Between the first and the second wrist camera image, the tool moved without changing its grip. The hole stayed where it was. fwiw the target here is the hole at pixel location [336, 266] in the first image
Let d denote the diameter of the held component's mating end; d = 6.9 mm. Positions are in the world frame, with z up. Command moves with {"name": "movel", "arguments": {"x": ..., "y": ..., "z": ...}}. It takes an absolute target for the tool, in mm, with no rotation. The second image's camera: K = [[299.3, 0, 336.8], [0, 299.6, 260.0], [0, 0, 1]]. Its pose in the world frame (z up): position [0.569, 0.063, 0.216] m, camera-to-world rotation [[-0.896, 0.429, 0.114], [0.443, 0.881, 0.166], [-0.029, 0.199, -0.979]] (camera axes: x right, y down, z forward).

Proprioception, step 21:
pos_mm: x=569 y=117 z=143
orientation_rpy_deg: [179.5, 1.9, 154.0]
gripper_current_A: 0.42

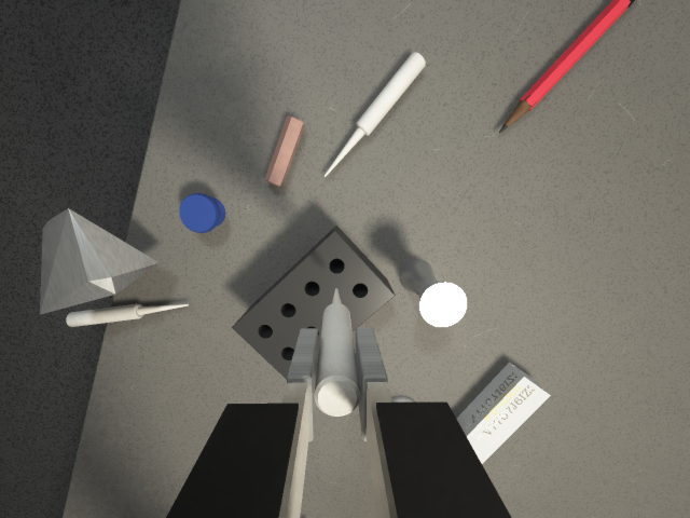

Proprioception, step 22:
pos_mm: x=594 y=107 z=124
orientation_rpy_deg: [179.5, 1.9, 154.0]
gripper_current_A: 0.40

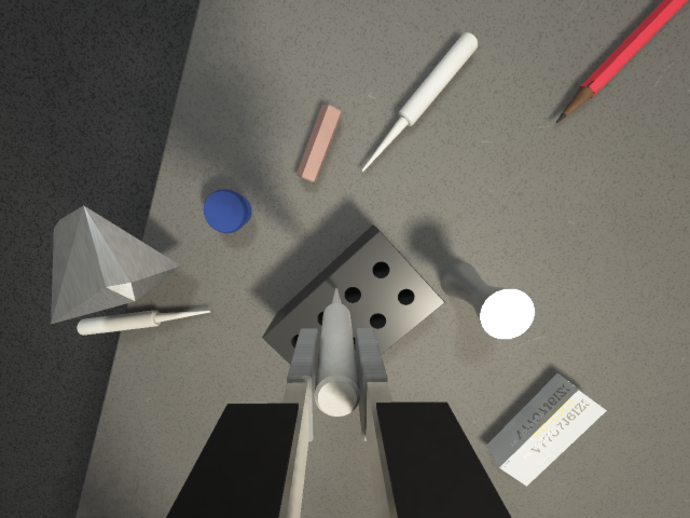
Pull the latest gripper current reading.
0.40 A
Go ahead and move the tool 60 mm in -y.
{"name": "movel", "arguments": {"x": 594, "y": 47, "z": 124}}
